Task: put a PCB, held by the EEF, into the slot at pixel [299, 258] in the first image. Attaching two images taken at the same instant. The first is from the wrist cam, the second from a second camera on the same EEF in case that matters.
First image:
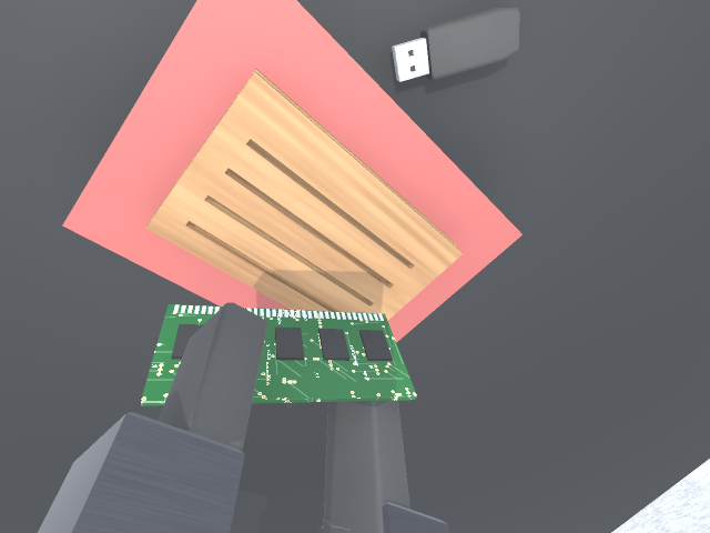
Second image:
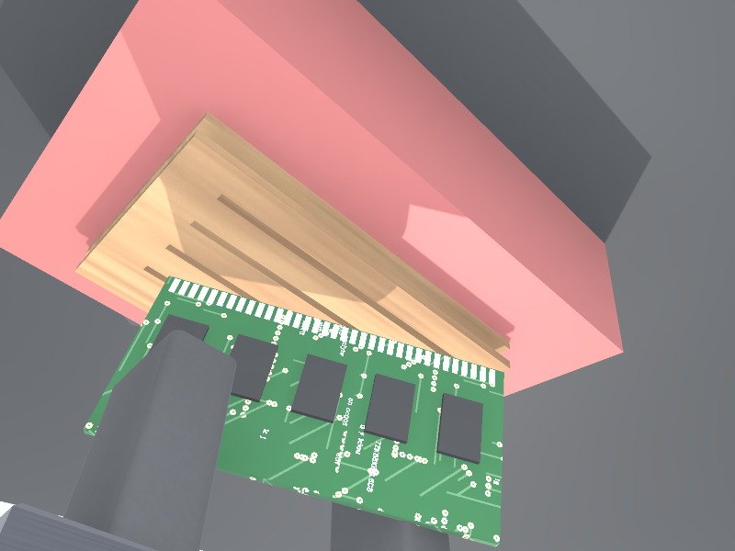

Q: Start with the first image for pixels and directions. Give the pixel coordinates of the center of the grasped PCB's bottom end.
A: (284, 310)
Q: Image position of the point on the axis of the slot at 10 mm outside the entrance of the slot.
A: (300, 274)
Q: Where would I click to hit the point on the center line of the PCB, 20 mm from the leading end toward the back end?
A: (288, 355)
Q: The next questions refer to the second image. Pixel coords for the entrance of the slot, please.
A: (322, 308)
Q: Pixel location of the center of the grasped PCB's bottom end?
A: (337, 326)
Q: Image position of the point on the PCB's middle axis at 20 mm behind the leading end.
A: (315, 408)
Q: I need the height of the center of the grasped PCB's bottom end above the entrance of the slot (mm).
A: 14 mm
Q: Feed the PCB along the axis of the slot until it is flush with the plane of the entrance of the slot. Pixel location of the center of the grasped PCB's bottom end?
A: (348, 278)
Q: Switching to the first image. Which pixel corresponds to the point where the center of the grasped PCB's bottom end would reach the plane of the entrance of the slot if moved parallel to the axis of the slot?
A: (284, 287)
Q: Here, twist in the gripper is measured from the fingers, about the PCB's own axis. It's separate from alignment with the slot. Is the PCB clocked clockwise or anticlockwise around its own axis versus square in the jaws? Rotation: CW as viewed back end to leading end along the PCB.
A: Anticlockwise
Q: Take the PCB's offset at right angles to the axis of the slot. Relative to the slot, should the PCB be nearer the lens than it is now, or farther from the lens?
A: Nearer
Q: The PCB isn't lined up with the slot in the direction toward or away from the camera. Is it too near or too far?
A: Too far
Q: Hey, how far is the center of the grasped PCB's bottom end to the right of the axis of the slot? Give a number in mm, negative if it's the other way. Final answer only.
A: -6
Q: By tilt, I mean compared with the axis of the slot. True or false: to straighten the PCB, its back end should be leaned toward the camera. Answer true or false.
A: true
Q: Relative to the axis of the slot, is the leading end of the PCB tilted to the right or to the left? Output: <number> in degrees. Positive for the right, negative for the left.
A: -2
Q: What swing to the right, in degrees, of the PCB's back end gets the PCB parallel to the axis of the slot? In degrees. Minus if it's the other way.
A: -2
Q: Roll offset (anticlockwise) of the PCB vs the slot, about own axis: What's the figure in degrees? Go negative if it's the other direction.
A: 30
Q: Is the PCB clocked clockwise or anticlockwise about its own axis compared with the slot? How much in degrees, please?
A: Anticlockwise, 30°
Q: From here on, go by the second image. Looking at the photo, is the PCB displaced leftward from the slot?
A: No
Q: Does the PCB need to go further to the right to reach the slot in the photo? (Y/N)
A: N
